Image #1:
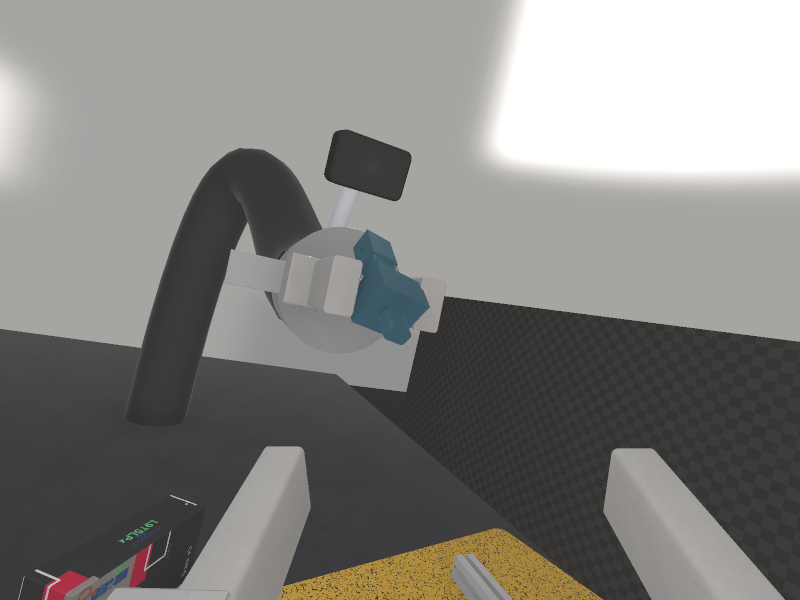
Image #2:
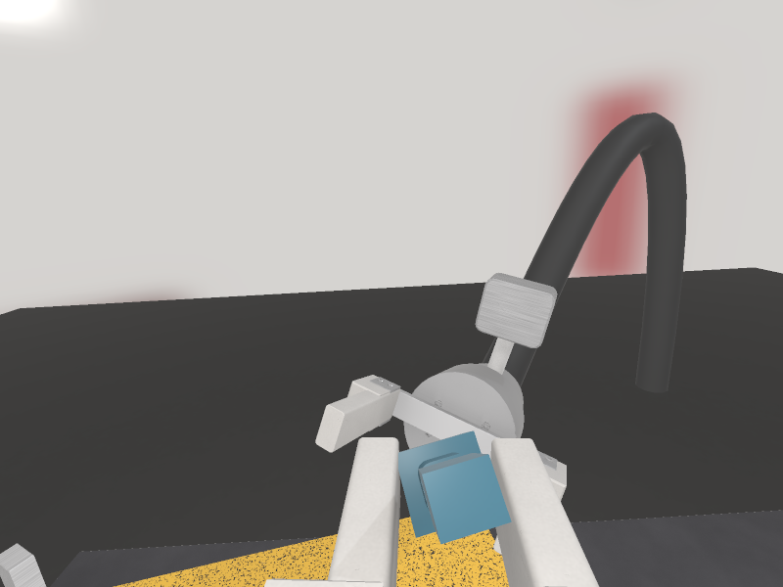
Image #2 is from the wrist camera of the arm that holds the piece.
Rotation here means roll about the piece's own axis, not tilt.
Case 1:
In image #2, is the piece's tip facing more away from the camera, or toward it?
Away

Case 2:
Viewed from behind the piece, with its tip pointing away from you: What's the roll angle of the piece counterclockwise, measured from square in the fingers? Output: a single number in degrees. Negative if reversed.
+16

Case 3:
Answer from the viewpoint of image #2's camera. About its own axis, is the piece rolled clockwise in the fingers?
No

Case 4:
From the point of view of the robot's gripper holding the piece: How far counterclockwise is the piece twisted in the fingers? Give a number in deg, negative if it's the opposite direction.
+16

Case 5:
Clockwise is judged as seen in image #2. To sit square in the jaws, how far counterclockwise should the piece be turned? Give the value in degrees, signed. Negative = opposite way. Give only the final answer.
-16
